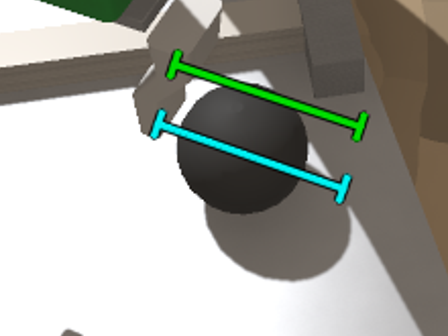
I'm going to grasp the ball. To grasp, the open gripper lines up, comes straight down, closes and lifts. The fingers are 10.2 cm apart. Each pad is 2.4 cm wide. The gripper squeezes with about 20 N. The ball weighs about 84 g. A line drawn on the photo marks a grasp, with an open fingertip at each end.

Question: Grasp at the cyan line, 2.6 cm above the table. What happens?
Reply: It's held firmly, and lifts cleanly.
